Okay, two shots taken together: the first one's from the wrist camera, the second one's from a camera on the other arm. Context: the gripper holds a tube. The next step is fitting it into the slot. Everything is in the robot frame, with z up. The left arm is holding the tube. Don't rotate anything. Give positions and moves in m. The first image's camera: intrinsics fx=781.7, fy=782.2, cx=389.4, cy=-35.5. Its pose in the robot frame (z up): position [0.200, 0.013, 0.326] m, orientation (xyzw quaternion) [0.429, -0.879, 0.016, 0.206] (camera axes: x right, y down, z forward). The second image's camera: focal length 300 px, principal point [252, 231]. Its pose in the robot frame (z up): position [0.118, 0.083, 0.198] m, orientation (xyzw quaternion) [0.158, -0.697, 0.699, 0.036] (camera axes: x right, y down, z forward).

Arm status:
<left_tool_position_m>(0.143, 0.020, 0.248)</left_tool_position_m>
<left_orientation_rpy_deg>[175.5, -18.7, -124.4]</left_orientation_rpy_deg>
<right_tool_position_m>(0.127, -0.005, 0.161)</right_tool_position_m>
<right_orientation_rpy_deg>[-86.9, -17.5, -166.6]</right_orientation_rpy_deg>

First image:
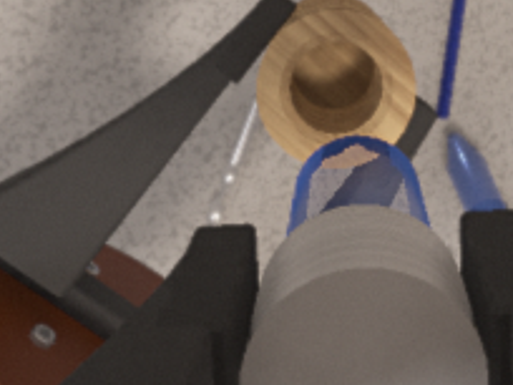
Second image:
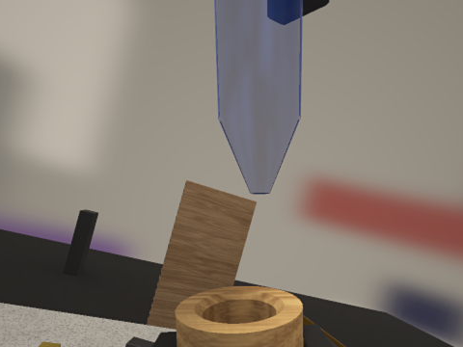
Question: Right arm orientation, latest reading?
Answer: [-86.9, -17.5, -166.6]

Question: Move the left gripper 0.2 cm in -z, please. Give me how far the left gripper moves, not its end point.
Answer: (0.000, 0.000, -0.002)

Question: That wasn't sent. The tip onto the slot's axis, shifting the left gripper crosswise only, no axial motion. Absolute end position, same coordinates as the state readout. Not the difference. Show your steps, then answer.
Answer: Now at (0.143, 0.020, 0.248)
Move by (0.006, -0.002, -0.002)
x: 0.143 + 0.006 = 0.149
y: 0.020 - 0.002 = 0.018
z: 0.248 - 0.002 = 0.246
So: (0.149, 0.018, 0.246)
